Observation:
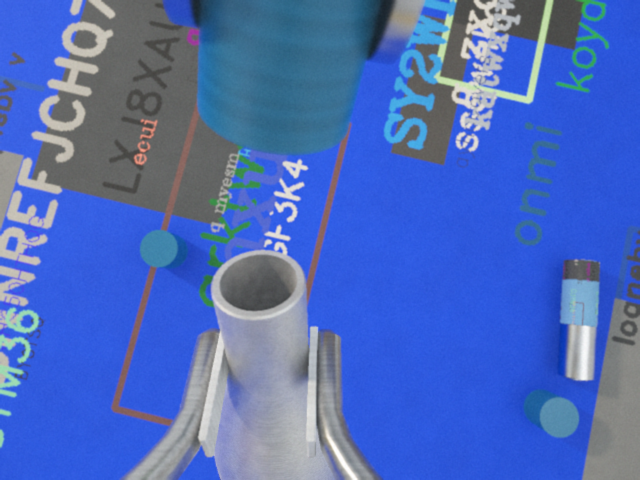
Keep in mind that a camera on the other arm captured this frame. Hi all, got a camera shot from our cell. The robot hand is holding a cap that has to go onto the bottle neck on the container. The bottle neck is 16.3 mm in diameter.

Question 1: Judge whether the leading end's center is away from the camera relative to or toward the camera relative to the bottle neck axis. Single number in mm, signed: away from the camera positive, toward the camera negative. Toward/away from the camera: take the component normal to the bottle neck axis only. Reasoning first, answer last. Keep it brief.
Leading end at (274, 114), bottle neck at (258, 281)
Gap along the axis ≈ 28.8 mm
Pushed straight on, it lands at (286, 263)
Its miss has a component of 14.7 px away from the camera
Scale that way ≈ 4.06 px/mm
Offset = 14.7 / 4.06 = 3.6 mm
Answer: 3.6
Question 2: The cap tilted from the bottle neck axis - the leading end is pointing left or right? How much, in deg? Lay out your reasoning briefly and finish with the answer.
Leading end at (274, 114)
10 mm back along its center line: (284, 41)
If it were straight, that would be at (268, 40)
The difference has a component of 15.9 px right
At about 8.06 px/mm, that's 15.9 / 8.06 = 2.0 mm
Its back end leans asin(2.0 / 10) = 12° that way, so its leading end points left
Answer: left, 12 deg
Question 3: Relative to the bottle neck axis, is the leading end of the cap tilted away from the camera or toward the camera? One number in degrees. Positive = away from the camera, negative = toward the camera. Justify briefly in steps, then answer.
If it were straight, the cap would be seen about 63° from end-on
It's seen about 62° from end-on
Its back end leans 63 - 62 = 1° toward the camera, so its leading end points away from the camera
Answer: 1
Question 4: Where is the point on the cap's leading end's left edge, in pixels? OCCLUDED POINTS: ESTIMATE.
(197, 106)
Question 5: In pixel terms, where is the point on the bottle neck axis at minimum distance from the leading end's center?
(237, 130)
